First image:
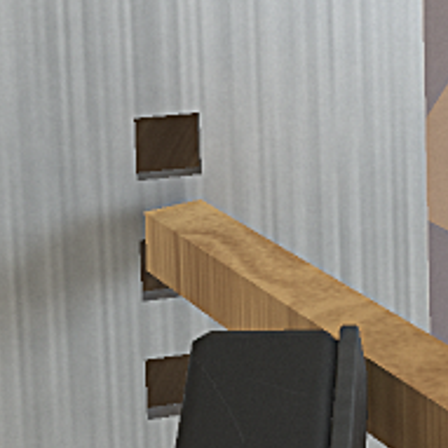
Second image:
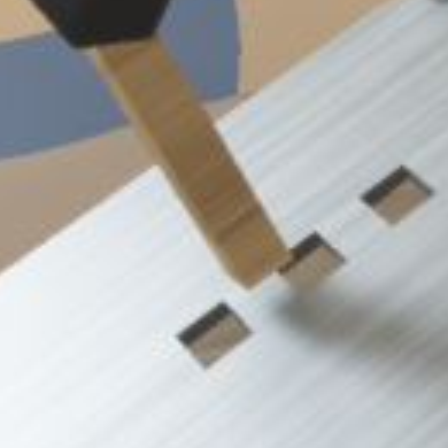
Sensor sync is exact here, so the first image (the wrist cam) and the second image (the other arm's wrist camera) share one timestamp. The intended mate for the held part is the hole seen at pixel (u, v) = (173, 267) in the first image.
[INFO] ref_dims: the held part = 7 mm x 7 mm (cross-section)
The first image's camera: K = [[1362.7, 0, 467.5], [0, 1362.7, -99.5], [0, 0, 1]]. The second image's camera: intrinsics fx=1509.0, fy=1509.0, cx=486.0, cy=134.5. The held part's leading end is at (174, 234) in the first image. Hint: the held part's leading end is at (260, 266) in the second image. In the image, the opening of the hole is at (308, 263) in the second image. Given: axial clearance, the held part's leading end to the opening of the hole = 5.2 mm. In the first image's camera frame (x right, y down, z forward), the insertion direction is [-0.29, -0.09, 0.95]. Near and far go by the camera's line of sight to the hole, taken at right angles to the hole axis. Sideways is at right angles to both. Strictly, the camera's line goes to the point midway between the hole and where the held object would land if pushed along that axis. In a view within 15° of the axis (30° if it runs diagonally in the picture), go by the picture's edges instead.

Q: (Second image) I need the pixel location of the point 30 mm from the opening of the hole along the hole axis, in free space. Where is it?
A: (233, 107)
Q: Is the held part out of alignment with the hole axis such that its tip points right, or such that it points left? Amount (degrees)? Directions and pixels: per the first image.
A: Left, 19°
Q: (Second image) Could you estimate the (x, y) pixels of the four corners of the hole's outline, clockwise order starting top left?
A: (268, 265), (315, 230), (348, 261), (300, 297)
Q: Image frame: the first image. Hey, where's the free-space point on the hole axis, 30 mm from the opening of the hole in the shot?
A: (198, 372)
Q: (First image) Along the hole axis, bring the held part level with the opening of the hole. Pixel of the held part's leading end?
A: (170, 220)
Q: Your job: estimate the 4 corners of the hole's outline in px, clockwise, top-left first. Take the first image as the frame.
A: (139, 240), (204, 232), (206, 293), (142, 301)
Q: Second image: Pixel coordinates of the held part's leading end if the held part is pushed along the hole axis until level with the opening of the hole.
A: (272, 290)
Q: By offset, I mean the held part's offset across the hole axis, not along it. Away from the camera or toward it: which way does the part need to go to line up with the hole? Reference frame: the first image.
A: away
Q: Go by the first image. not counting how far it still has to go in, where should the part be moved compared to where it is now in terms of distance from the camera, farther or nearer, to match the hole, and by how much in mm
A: farther, 5.7 mm
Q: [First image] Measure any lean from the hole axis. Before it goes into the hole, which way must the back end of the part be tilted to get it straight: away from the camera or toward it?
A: The back end must be tilted 5° toward the camera.
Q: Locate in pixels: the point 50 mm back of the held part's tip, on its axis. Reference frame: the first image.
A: (418, 395)
